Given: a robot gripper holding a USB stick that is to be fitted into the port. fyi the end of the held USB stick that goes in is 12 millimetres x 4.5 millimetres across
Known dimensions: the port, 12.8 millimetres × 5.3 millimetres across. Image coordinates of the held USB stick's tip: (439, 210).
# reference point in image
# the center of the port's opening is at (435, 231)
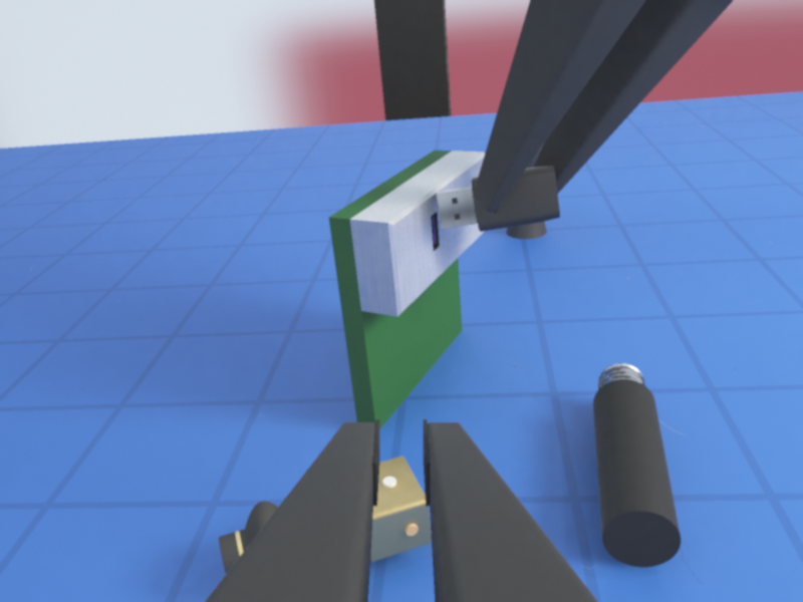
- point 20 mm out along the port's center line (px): (491, 236)
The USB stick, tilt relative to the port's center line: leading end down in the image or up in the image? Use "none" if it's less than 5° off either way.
down
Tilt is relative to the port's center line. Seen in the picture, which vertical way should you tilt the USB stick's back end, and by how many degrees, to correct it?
Down, 14°
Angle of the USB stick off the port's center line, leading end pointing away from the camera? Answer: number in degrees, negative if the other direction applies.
-19
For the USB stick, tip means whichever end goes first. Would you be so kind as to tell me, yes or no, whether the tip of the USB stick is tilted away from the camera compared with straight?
No
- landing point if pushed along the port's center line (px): (434, 210)
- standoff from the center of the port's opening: 1.9 mm
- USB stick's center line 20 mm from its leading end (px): (499, 200)
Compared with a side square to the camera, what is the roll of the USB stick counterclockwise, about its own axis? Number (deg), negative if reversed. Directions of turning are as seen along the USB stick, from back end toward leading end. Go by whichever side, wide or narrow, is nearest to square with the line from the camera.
5
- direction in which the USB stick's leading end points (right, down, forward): [-0.98, 0.14, 0.15]
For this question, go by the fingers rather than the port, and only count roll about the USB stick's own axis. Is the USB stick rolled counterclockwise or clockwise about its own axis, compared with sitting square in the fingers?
counterclockwise
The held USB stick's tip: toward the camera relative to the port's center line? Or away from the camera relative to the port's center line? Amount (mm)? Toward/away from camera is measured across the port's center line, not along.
2.5 mm toward
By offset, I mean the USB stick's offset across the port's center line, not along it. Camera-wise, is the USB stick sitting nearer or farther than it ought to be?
nearer
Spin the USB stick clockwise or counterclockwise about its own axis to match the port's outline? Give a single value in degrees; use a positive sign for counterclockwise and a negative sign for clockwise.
12
